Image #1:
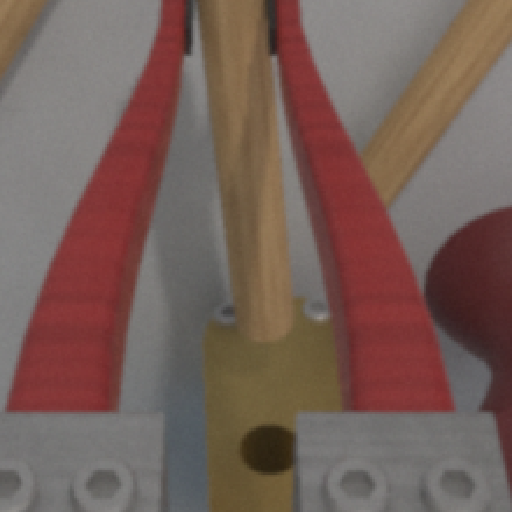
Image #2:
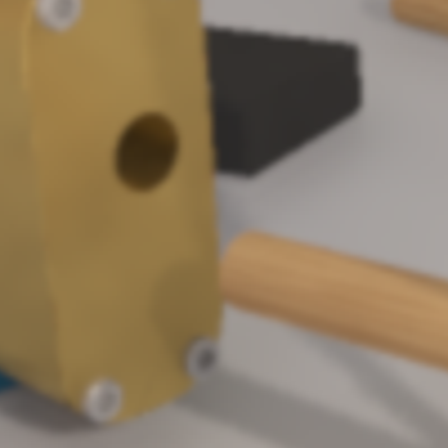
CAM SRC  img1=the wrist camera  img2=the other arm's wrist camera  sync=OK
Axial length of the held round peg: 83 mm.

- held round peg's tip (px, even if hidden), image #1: (265, 322)
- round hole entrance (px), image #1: (270, 449)
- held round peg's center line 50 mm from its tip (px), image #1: (241, 99)
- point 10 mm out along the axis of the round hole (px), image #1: (269, 409)
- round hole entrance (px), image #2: (146, 152)
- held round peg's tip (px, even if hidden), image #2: (243, 269)
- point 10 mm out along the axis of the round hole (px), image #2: (194, 170)
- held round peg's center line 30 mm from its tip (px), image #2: (419, 317)
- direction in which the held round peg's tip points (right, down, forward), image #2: [-0.60, -0.28, 0.75]
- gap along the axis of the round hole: 19 mm
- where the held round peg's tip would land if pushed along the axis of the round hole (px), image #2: (152, 231)
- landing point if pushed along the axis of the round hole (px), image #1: (267, 398)
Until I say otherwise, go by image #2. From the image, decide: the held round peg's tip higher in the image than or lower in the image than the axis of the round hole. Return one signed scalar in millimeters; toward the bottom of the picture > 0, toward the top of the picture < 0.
9
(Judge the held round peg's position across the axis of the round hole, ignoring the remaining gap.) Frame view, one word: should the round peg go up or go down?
up
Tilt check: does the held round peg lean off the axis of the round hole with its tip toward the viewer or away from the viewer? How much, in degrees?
toward, 1°
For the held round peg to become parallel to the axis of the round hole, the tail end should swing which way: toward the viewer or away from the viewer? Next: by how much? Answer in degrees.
toward, 1°
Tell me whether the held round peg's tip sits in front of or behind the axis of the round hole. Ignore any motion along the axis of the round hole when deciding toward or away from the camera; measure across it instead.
behind
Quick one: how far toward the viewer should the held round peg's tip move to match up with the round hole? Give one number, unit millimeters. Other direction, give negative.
6
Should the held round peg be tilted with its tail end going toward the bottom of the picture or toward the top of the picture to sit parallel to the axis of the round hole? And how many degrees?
down, 5°
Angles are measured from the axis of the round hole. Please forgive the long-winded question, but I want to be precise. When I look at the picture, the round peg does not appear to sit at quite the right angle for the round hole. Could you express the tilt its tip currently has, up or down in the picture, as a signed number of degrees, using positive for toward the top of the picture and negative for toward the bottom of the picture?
-5°
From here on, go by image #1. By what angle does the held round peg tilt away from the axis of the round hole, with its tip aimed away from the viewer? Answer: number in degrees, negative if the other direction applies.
4
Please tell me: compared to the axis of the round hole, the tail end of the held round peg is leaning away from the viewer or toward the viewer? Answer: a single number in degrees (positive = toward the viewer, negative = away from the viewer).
4
